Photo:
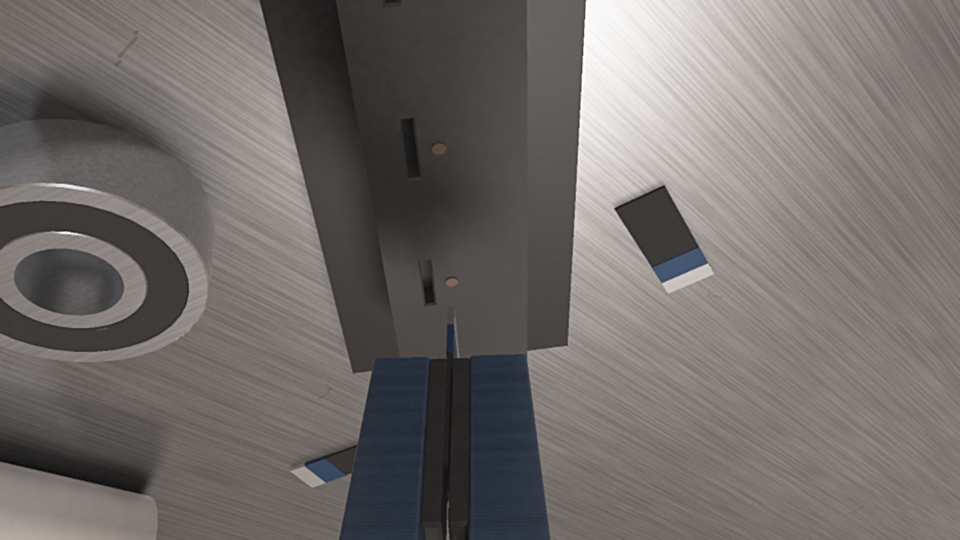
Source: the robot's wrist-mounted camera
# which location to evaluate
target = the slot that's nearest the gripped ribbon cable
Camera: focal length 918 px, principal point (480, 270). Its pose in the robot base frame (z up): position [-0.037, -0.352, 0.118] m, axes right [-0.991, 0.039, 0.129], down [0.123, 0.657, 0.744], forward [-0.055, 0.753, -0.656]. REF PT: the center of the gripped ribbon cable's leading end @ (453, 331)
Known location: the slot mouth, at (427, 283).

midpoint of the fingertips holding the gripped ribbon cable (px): (451, 380)
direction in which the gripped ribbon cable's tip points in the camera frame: [0.00, -0.62, 0.79]
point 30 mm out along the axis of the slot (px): (447, 445)
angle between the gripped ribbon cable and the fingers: 0°
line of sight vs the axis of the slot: 49°
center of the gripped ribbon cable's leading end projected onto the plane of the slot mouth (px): (446, 279)
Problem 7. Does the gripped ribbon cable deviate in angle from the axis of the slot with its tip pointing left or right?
right
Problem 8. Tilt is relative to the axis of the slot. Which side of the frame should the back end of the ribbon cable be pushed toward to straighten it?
Right
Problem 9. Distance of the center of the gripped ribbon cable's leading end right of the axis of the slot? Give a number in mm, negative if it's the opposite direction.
3
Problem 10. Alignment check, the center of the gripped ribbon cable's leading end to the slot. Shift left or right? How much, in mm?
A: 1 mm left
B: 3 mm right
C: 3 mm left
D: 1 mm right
C
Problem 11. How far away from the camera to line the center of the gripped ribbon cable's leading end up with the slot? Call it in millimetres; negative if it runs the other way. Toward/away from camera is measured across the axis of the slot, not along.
0
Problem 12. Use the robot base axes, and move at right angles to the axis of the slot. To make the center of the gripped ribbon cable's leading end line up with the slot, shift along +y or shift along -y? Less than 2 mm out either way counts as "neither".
neither
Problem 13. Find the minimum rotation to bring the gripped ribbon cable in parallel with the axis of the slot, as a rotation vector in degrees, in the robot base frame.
[-11, -7, 0]
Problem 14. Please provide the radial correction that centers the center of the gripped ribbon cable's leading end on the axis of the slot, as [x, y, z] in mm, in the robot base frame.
[3.1, 0.5, 0.0]
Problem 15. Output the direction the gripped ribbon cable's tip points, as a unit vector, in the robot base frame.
[-0.12, 0.19, -0.97]
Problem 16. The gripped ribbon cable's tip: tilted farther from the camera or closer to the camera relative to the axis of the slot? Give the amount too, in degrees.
11° farther
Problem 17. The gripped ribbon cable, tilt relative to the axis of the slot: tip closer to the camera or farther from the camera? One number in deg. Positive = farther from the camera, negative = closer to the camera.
11
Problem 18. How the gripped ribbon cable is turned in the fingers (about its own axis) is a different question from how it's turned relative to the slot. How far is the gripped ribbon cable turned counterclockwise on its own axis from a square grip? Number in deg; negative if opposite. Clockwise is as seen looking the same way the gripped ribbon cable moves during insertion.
1
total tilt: 13°
